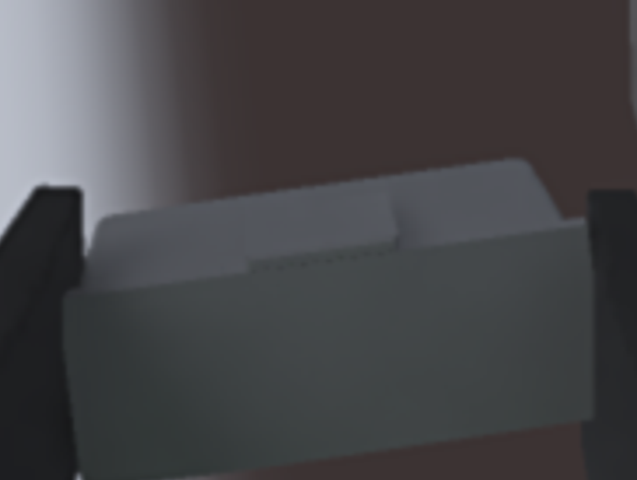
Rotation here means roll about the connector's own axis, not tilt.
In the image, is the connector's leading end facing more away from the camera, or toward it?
away
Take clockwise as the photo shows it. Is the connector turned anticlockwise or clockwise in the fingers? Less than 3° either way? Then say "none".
anticlockwise
